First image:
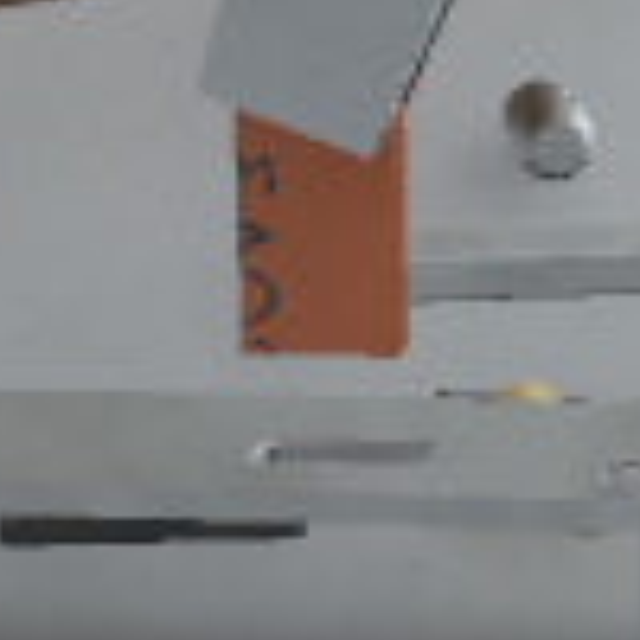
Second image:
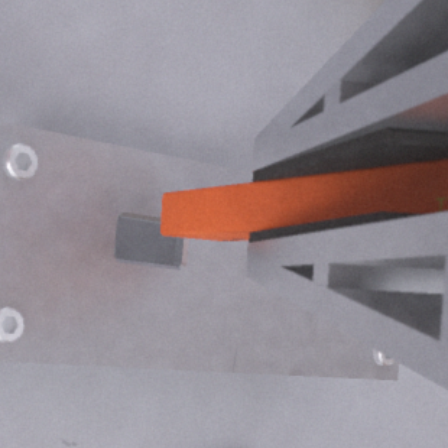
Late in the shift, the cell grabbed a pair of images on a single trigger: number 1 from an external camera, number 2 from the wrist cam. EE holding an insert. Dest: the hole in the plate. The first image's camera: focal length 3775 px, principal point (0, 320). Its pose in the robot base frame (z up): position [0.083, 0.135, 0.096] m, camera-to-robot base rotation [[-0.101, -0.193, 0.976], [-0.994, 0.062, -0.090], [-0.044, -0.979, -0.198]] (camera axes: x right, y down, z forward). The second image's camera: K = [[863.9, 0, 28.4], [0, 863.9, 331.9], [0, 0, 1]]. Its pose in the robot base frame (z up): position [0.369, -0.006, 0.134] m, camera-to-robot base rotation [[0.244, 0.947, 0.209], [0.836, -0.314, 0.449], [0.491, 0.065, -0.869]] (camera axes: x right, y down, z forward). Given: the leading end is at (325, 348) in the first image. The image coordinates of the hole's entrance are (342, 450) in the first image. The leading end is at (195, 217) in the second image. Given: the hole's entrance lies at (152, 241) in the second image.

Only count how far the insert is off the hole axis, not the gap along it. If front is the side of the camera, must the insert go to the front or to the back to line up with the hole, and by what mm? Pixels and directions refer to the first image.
To the back, 3 mm.
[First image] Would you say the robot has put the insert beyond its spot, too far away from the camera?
No
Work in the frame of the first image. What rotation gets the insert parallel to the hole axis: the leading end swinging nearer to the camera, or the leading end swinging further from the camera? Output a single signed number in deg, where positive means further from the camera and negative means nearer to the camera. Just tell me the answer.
0
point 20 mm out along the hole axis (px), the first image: (335, 218)
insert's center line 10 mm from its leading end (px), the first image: (322, 229)
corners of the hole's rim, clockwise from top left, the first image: (270, 439), (429, 443), (415, 462), (253, 458)
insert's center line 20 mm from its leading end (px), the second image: (294, 210)
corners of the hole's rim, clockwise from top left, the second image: (120, 215), (187, 225), (183, 266), (116, 258)
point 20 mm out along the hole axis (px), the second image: (239, 238)
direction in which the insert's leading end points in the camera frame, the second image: [-0.49, -0.06, 0.87]
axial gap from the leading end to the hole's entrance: 10 mm
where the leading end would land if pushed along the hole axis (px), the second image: (156, 220)
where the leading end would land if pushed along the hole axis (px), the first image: (328, 460)
